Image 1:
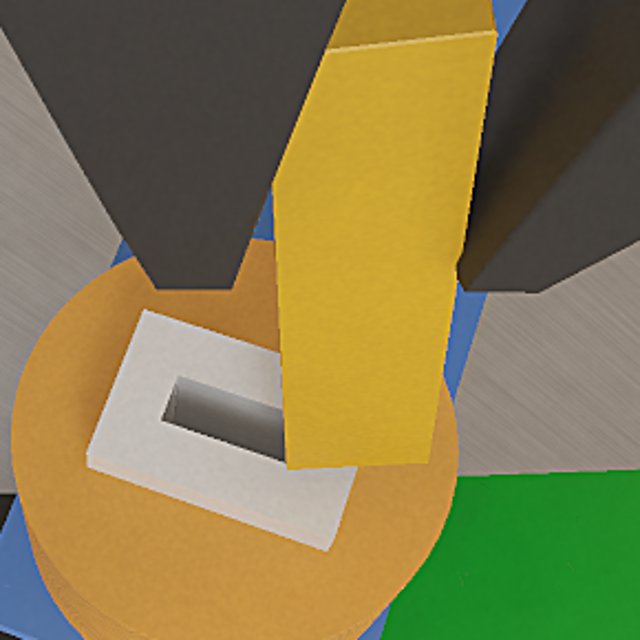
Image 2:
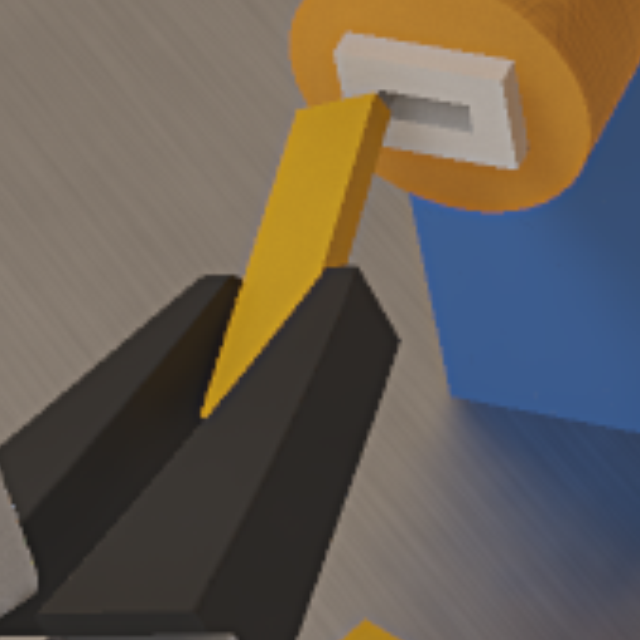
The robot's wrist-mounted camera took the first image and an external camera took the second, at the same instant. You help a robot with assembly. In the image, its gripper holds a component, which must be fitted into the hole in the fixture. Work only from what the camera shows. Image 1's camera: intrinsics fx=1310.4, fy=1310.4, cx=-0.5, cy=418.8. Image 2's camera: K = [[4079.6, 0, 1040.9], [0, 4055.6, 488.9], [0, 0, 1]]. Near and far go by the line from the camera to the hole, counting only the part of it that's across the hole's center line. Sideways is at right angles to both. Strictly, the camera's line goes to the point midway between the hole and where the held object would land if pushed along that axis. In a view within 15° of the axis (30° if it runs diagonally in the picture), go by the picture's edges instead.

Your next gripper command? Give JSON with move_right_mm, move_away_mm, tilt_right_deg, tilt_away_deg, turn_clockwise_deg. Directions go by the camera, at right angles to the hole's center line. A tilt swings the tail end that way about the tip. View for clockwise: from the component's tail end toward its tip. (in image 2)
{"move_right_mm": 11.3, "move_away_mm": -7.4, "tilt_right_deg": -11, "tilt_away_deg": 1, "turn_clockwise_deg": 21}
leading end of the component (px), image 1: (354,446)
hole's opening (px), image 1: (235,419)
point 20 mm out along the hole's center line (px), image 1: (251,351)
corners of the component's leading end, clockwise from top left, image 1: (284,429), (422,421), (428,463), (286,471)
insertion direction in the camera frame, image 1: [0.09, 0.35, 0.93]
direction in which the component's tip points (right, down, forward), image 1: [0.21, 0.47, 0.86]
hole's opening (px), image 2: (425,111)
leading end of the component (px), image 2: (344,110)
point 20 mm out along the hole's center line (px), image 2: (378,191)
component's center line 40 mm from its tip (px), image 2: (288,293)
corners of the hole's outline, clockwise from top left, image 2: (377,89), (468,105), (474,133), (383,117)
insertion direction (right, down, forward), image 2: [0.28, -0.71, 0.65]
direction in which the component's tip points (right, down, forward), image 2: [0.12, -0.78, 0.61]
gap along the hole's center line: 2.5 mm
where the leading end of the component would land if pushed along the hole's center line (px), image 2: (350,101)
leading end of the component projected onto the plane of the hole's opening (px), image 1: (351,453)
